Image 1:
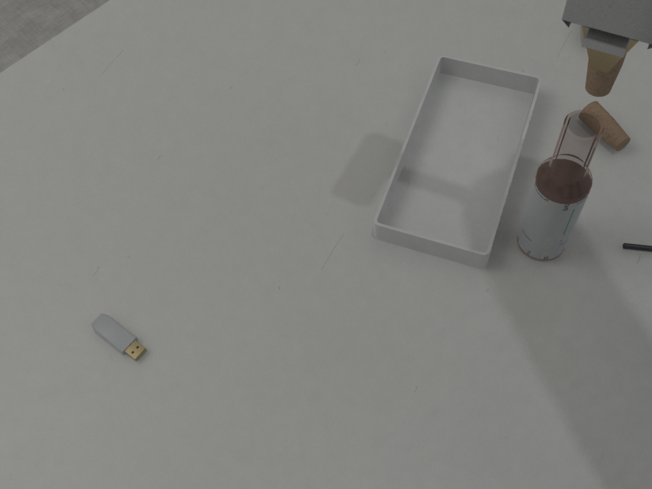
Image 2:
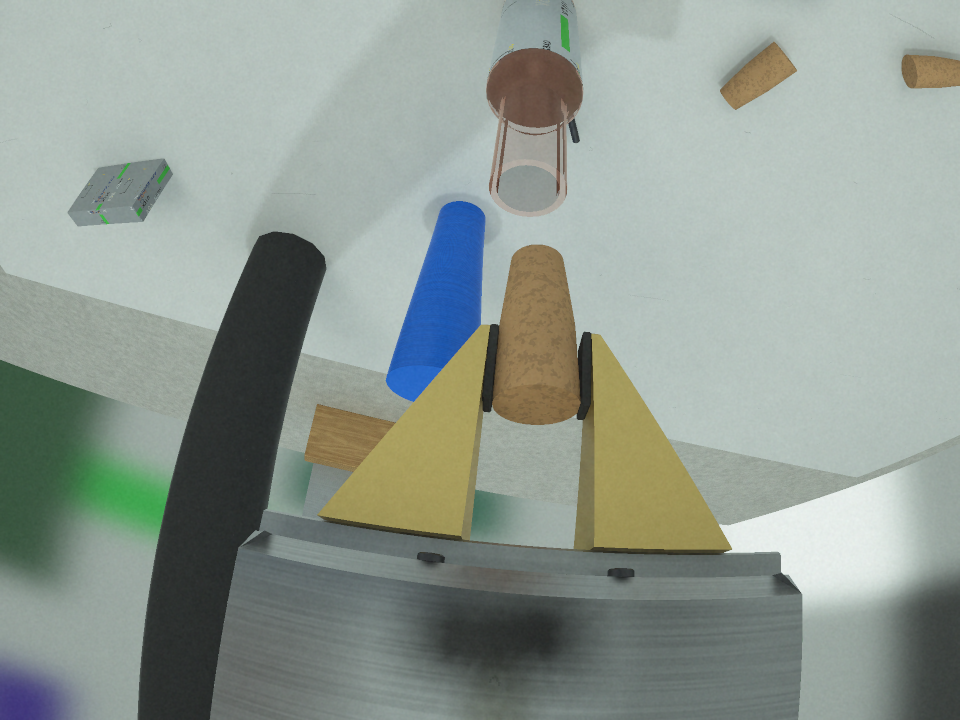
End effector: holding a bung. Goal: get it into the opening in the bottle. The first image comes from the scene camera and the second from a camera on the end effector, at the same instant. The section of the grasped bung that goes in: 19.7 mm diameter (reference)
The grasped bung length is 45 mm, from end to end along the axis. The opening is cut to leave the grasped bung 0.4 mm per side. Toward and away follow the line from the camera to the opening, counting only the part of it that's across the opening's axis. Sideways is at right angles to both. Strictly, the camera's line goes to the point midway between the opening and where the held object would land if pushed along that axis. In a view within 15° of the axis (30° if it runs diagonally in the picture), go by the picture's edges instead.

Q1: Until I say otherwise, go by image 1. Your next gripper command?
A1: Tilt the bung's back end 3° to the right and 3° nearer to the camera, pivoting on its tip. Move the bung 4 mm nearer to the camera. Then slide it straight in.

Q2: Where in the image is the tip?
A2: (597, 88)

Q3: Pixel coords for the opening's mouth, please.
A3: (583, 124)

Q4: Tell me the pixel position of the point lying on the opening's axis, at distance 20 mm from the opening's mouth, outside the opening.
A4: (591, 104)

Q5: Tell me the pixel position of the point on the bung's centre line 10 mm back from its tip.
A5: (601, 76)

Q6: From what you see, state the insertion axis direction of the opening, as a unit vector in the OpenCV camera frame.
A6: [0.07, 0.49, 0.87]

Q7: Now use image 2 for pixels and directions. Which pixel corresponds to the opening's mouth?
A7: (527, 189)

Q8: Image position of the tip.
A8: (537, 262)

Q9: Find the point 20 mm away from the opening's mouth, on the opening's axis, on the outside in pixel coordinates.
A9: (524, 233)

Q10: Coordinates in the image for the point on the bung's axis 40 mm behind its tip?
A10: (536, 386)

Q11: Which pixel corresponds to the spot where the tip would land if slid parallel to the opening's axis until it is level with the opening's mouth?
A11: (541, 190)

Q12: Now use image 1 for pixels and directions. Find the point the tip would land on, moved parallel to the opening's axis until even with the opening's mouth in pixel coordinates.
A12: (586, 120)
